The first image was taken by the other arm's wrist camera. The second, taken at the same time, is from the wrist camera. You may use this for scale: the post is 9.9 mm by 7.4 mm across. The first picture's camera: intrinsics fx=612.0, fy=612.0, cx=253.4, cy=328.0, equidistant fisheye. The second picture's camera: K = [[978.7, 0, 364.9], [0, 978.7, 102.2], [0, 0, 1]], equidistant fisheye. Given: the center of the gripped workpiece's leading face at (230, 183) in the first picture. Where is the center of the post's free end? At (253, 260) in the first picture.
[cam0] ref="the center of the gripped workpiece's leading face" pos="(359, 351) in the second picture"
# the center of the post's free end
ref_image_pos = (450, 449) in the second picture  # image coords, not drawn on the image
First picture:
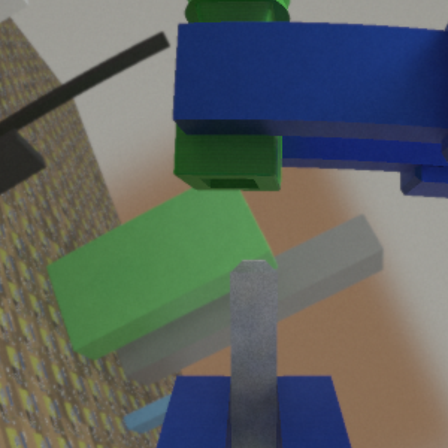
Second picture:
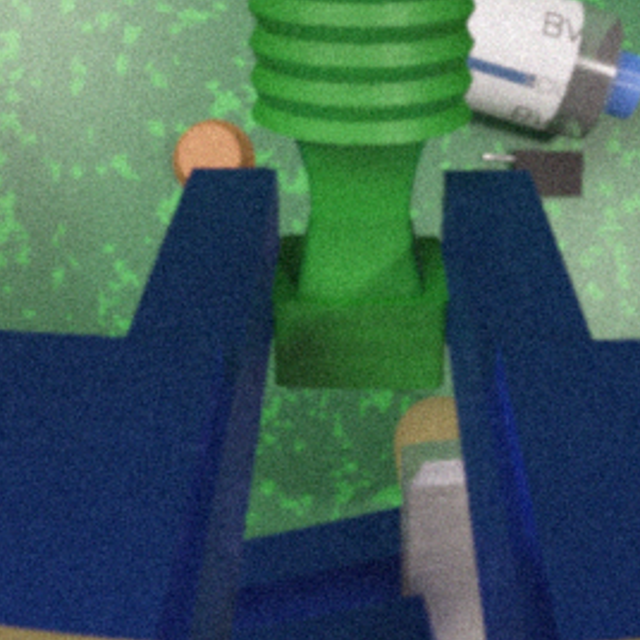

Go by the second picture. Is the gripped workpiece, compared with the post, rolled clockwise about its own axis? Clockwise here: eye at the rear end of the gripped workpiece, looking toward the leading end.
Yes
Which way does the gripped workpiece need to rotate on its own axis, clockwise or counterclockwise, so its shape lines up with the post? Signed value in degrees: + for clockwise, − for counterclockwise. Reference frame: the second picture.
-5
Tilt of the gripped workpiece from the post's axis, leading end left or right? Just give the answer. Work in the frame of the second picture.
Left
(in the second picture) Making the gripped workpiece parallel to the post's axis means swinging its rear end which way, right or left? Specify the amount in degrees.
Left, 2°
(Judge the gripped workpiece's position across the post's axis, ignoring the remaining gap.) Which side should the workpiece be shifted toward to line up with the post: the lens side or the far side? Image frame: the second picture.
the lens side
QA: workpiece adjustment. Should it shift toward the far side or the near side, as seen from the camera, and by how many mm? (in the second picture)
Near side, 2 mm
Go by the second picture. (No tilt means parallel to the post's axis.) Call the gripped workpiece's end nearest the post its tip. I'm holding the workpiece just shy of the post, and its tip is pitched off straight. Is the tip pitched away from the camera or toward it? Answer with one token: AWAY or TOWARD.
AWAY
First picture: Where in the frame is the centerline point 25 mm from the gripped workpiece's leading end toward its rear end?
(237, 27)
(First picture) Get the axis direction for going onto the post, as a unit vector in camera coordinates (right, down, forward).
[0.00, 0.99, 0.13]
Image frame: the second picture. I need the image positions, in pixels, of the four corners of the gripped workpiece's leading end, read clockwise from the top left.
(284, 314), (435, 315), (444, 391), (274, 390)
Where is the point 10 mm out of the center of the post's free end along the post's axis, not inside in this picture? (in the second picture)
(451, 374)
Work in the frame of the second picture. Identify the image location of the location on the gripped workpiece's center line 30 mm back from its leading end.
(361, 78)
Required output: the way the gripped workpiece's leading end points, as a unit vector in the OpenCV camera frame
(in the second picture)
[-0.01, 0.94, 0.34]
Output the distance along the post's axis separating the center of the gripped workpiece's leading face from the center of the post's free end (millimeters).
12 mm
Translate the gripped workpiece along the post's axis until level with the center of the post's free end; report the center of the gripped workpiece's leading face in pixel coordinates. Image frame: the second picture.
(362, 438)
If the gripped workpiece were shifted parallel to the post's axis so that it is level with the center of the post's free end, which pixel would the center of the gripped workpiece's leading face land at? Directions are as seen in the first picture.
(230, 261)
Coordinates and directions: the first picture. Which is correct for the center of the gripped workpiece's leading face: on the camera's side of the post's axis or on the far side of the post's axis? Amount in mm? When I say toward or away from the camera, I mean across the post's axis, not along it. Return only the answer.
Camera's side, 9 mm
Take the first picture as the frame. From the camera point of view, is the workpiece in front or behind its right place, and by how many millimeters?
In front, 9 mm
